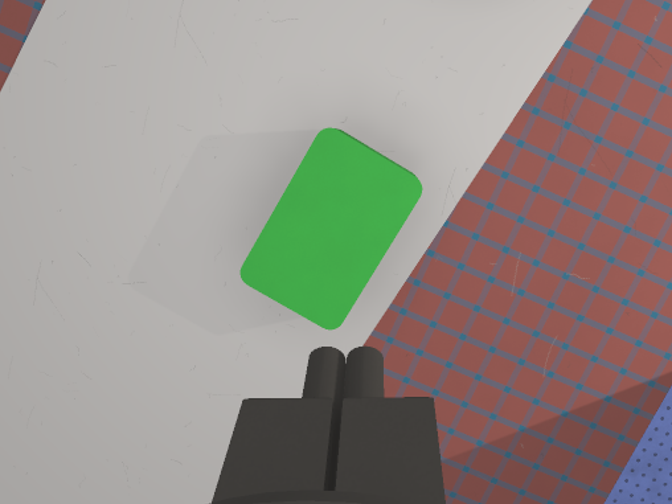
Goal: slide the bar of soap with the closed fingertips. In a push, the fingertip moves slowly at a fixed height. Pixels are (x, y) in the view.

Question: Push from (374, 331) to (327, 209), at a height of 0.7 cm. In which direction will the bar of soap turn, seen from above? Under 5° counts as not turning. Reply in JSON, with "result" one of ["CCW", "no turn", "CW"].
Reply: {"result": "CW"}
